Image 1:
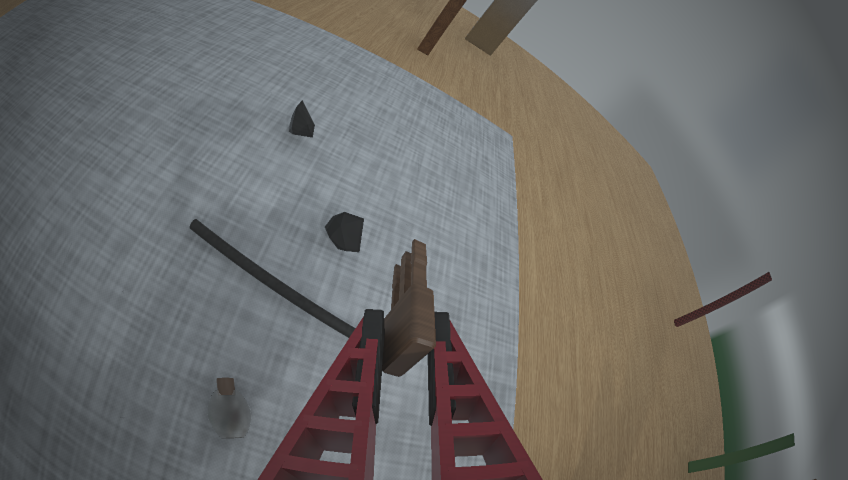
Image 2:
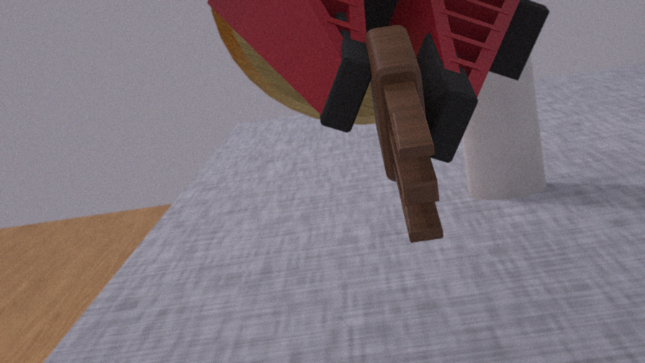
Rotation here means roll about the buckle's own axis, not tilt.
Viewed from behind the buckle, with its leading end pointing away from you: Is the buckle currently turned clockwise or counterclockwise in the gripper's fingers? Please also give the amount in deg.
Clockwise, 27 degrees

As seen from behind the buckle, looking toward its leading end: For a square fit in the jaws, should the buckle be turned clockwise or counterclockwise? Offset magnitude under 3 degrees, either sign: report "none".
Counterclockwise

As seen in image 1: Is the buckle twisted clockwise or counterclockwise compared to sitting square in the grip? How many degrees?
Clockwise, 27 degrees
